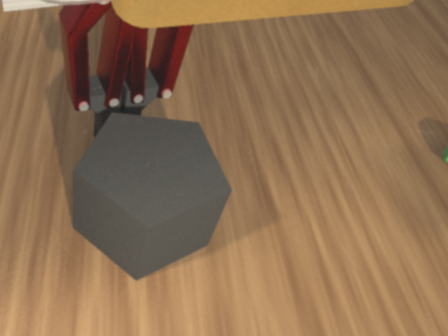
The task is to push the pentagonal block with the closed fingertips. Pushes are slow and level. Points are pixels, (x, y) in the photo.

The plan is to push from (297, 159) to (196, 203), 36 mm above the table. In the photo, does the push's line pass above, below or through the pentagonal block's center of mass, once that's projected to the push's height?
Below it

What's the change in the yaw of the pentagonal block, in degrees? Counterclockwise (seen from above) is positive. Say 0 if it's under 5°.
-23
